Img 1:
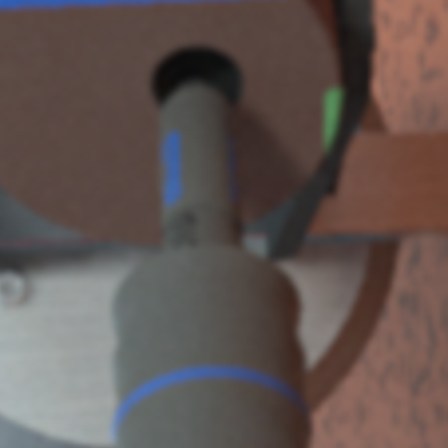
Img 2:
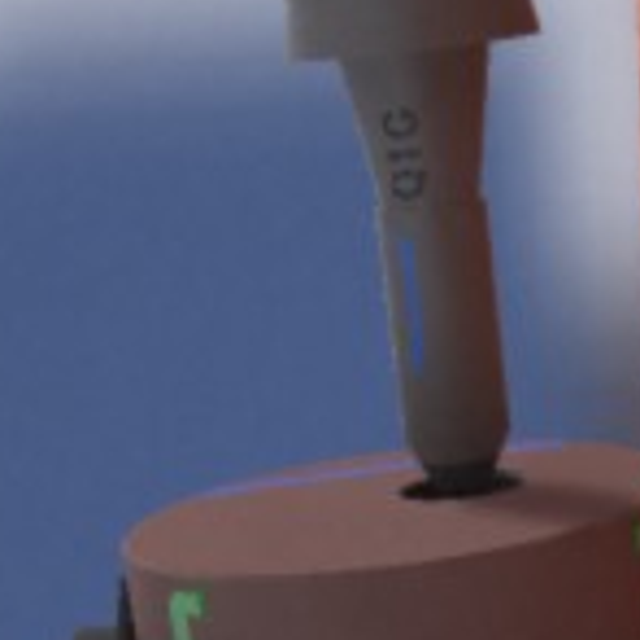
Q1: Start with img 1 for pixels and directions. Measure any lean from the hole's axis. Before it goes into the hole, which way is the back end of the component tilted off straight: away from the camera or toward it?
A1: The back end is tilted 2.9° away from the camera.

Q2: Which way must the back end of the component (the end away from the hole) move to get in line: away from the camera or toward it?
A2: Toward it

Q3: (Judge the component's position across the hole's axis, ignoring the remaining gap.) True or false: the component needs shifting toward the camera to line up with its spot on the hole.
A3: True

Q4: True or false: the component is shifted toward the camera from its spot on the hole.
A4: False

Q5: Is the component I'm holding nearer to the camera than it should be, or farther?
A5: It's farther than it should be.
